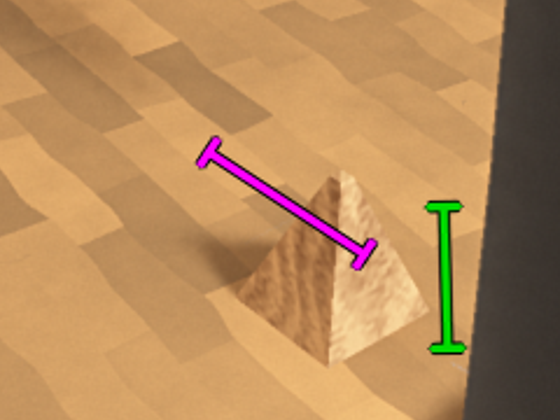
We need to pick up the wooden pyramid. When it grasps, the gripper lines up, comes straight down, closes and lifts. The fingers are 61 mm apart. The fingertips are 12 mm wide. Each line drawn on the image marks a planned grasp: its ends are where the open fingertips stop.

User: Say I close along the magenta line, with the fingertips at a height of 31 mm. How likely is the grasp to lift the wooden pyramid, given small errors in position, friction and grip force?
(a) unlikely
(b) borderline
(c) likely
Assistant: c
